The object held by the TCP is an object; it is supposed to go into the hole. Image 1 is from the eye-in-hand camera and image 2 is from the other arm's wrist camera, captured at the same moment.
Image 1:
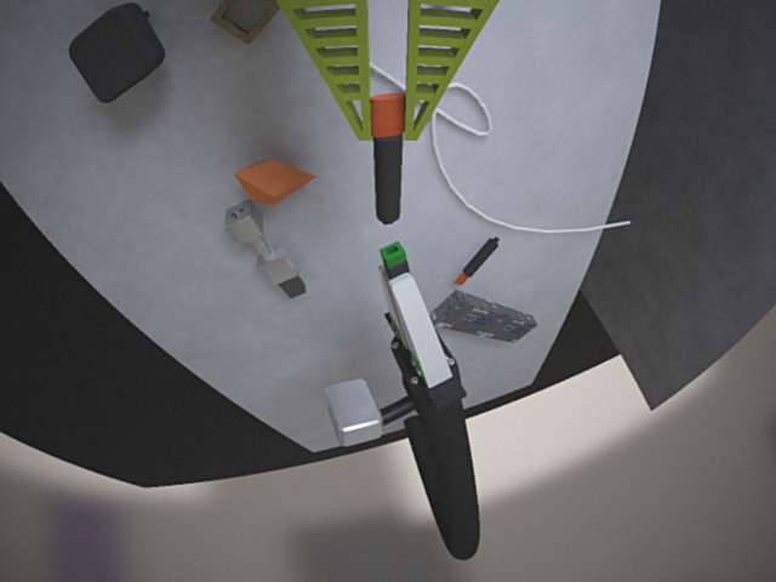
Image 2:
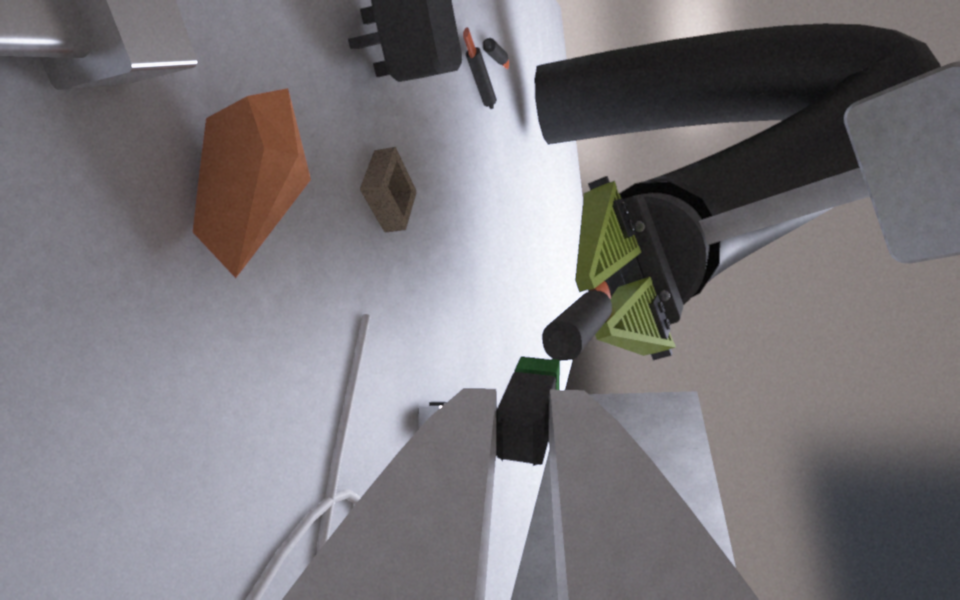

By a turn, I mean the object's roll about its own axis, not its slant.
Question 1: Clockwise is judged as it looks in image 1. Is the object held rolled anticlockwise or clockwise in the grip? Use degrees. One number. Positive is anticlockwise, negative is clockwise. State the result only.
+14
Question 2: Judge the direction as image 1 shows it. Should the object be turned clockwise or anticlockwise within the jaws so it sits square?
Clockwise
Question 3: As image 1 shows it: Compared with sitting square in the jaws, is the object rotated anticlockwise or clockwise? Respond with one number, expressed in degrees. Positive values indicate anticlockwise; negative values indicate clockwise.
+14
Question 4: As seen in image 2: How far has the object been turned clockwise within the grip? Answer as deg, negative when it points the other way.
+14
